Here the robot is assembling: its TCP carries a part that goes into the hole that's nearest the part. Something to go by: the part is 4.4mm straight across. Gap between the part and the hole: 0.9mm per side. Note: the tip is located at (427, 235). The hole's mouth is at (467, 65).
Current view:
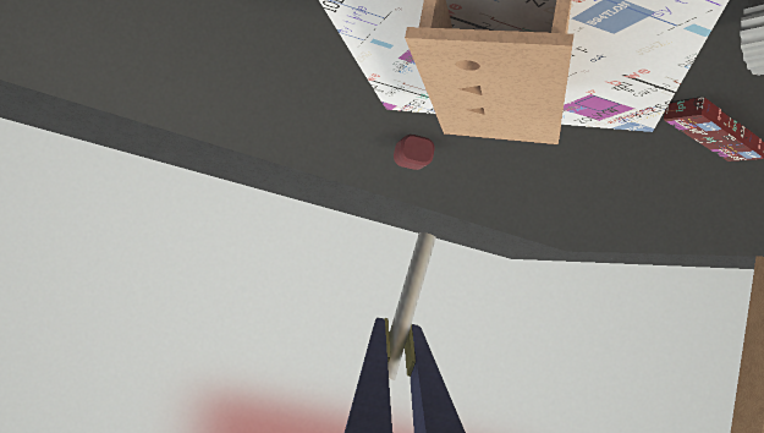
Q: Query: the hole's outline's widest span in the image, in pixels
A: 25 px
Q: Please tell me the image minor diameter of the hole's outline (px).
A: 10 px
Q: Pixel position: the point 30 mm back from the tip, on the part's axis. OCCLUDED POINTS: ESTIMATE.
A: (392, 354)
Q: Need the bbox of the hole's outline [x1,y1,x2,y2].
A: [455, 60, 480, 70]
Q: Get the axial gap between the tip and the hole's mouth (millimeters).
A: 44.9 mm
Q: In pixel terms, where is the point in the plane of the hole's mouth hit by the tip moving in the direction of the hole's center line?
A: (459, 58)
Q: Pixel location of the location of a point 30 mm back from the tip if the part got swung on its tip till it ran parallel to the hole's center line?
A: (405, 358)
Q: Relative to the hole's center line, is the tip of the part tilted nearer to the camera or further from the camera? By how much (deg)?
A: further, 9°
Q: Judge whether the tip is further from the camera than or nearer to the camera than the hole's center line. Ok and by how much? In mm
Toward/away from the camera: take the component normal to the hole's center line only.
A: nearer, 3.6 mm
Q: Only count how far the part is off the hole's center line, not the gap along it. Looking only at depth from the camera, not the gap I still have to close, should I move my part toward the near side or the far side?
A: Toward the far side.
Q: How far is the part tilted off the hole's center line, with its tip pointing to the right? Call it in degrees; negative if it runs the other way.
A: 6
